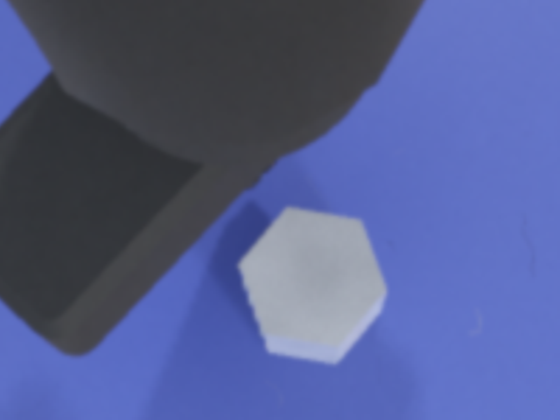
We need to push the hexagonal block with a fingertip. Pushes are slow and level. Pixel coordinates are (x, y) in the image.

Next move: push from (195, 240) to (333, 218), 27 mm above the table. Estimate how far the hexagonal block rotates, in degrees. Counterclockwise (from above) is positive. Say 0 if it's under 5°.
-29
